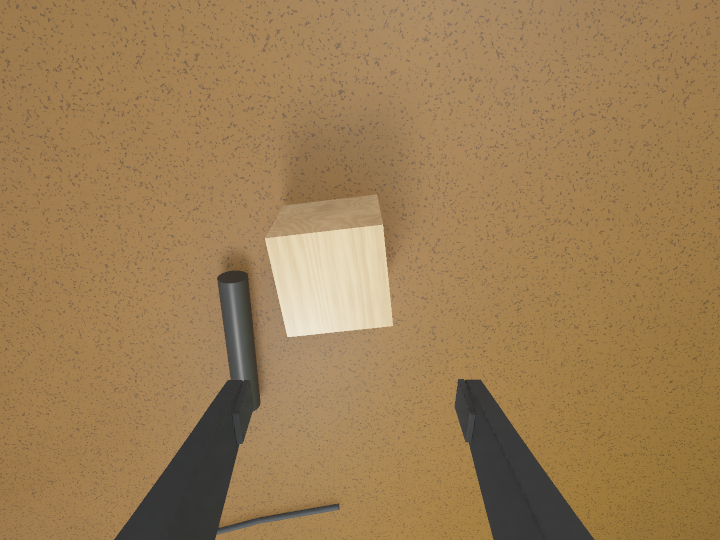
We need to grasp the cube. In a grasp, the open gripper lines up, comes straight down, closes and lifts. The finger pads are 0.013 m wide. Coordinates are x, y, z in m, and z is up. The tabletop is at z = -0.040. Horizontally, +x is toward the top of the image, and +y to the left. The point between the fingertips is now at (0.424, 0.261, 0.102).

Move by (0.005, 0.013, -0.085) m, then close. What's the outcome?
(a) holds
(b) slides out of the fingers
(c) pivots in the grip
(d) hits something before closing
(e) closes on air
a

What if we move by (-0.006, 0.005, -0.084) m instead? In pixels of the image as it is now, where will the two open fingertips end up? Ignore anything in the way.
(277, 296) and (411, 296)

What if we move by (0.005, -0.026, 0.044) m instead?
(312, 494) and (592, 492)

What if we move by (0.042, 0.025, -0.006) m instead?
(167, 281) and (390, 281)

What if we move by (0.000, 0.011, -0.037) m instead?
(246, 336) and (413, 336)

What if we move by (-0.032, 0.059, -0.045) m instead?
(160, 381) and (310, 381)

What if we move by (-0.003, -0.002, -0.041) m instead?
(277, 336) and (438, 336)

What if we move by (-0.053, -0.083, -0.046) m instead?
(443, 410) and (584, 409)

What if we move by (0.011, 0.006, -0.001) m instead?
(233, 365) and (442, 365)
